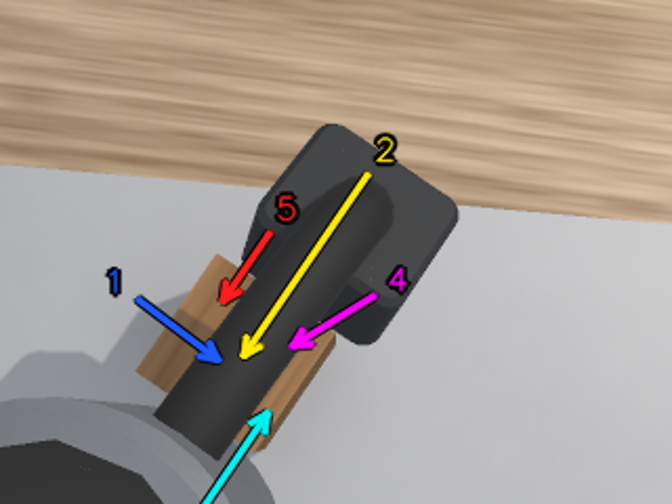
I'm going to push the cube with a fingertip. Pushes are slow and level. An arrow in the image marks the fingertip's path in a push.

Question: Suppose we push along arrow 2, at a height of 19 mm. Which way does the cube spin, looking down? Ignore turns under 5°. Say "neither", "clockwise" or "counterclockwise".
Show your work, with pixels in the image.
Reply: The push goes from [367, 174] to [243, 355].
In the image, it goes mostly down.
The center of mass is at [242, 356].
The push's line passes through the center of mass.
Pushing down, through the center of mass, slides it with almost no turn.
Answer: neither
